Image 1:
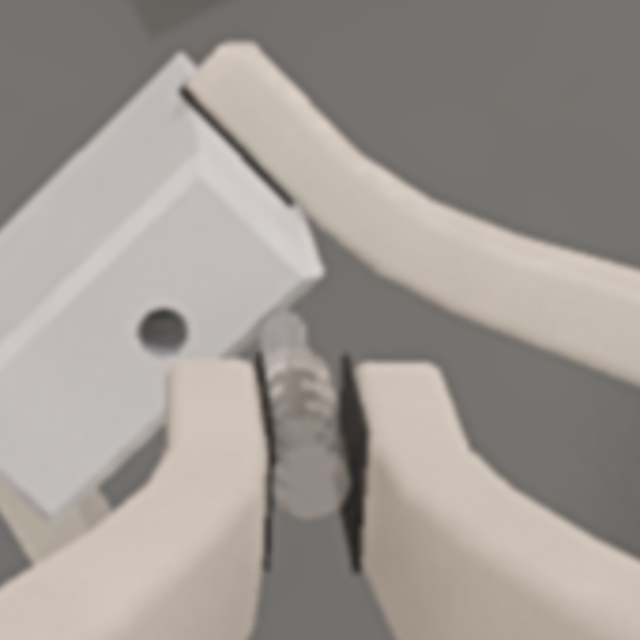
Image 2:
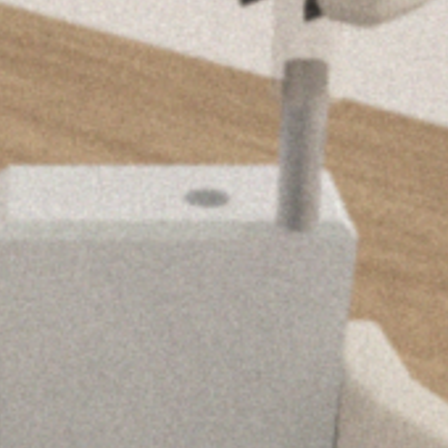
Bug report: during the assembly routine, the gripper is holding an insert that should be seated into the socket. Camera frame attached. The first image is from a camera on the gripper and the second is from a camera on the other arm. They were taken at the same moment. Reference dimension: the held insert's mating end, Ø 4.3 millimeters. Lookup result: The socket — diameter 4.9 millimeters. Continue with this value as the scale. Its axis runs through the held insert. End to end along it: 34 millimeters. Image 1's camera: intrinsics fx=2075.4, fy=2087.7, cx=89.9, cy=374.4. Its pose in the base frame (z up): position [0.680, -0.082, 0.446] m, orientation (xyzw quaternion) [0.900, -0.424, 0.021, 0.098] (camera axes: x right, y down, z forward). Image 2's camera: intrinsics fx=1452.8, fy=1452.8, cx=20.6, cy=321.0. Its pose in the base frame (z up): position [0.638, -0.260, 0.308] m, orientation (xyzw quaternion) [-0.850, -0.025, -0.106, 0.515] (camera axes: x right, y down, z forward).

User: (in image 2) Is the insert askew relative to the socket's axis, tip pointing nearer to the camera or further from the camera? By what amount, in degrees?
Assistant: 1 degree further
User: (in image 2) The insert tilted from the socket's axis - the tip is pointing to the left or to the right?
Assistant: right
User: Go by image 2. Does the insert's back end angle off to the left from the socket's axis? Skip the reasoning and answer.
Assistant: yes
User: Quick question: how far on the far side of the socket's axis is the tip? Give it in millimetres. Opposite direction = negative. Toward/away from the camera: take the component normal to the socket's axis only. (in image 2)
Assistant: -6.2
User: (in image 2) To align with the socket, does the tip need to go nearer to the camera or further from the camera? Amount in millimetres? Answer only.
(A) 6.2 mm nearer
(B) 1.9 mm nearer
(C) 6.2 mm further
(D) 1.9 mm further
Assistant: C
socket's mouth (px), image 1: (163, 333)
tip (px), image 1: (281, 331)
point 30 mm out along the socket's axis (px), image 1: (173, 449)
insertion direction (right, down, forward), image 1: [0.01, -0.33, 0.94]
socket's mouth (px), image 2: (206, 197)
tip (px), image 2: (297, 223)
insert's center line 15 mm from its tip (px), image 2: (305, 79)
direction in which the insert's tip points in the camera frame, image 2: [0.04, 0.87, 0.49]
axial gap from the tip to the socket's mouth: 0.6 mm
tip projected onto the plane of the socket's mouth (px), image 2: (296, 229)
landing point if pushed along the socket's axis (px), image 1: (281, 329)
